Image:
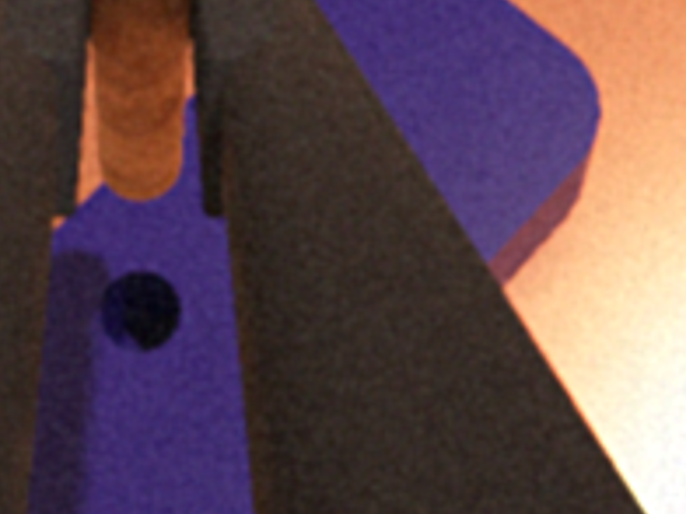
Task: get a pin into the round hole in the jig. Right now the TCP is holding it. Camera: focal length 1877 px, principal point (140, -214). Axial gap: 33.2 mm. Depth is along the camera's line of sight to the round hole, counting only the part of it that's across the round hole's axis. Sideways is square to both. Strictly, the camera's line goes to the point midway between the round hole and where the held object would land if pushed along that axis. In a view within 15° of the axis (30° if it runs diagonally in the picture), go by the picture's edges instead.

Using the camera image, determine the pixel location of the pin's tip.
(139, 160)
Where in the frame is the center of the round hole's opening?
(140, 311)
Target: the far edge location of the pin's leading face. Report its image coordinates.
(125, 123)
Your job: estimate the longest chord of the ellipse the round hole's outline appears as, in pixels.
84 px
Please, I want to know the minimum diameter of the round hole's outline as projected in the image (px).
80 px
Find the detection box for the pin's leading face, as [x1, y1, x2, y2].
[98, 121, 181, 200]
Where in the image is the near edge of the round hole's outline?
(154, 349)
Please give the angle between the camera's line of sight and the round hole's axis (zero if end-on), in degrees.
16 deg
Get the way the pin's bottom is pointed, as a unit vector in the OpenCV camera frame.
[0.00, 0.50, 0.87]
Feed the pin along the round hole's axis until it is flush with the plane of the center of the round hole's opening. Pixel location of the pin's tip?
(171, 253)
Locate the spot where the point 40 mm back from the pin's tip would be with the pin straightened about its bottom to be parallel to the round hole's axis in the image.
(87, 4)
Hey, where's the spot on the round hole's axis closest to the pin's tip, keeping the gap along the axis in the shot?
(104, 225)
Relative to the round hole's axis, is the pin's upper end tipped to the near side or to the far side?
near side
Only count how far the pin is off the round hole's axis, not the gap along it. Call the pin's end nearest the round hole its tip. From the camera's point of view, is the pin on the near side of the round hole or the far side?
The far side.
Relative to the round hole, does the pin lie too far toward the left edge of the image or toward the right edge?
It lies too far toward the right edge.
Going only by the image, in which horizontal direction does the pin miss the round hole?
Rightward
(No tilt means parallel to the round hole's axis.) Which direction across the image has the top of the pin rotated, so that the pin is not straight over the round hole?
Right
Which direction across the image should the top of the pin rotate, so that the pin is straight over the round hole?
Left
